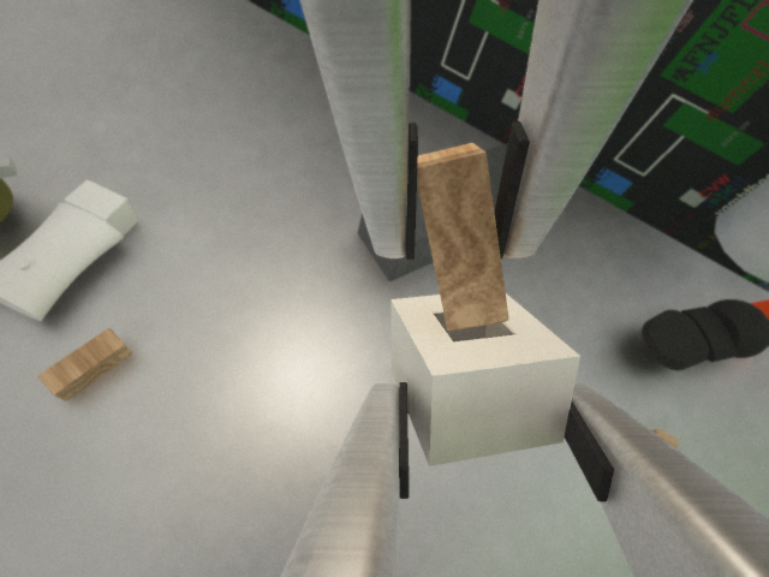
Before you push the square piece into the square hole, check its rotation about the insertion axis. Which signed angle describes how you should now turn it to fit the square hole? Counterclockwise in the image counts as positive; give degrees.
+15.6°

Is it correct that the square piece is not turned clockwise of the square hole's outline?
No

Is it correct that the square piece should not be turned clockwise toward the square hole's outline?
Yes

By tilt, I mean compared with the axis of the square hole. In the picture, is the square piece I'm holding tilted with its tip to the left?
No
